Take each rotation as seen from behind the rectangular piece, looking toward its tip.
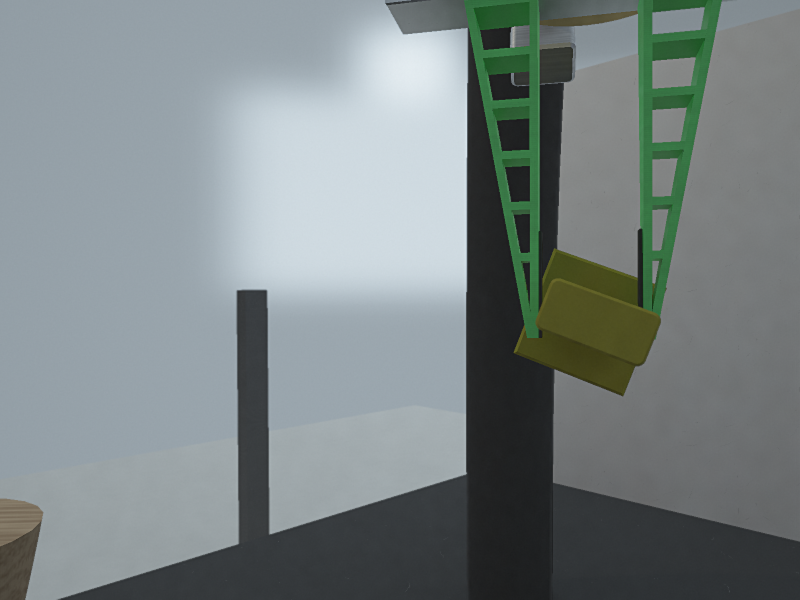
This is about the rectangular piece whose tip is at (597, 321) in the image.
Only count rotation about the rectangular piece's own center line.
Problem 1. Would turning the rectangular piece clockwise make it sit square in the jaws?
yes
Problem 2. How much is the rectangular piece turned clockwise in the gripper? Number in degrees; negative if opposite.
-20.9
